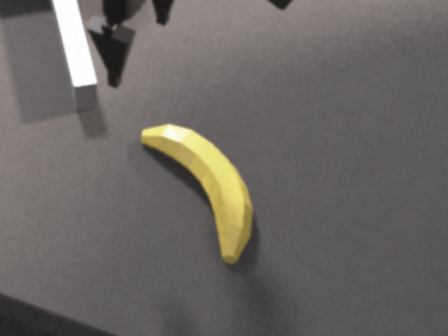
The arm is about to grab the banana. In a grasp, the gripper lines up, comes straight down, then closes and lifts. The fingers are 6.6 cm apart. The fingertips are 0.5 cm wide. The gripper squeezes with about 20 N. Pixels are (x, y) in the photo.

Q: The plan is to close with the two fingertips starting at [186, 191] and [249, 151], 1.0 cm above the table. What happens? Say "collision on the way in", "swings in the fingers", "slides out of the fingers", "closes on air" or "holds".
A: holds
